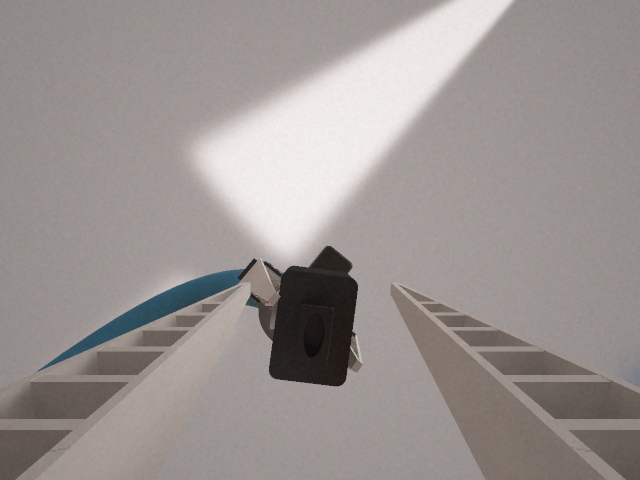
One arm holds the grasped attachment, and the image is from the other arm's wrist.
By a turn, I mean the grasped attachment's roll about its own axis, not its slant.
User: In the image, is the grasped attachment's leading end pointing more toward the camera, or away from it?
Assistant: toward

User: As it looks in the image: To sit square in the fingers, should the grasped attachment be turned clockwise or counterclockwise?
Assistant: clockwise
